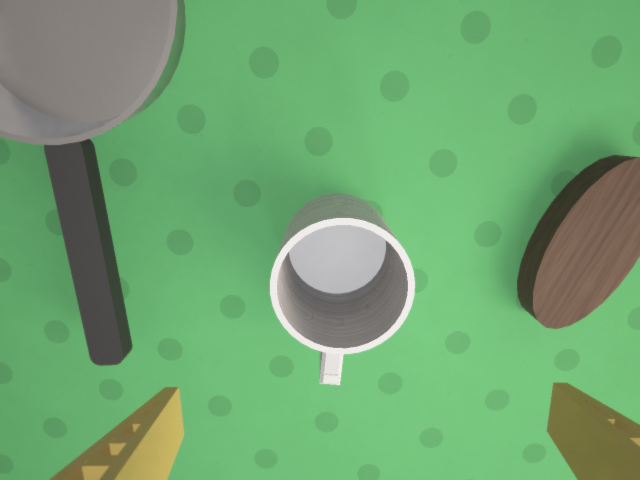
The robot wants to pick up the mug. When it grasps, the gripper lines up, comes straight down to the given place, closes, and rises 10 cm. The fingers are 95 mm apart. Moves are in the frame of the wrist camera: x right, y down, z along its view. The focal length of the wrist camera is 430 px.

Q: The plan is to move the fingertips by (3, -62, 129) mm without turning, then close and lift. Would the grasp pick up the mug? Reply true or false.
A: false
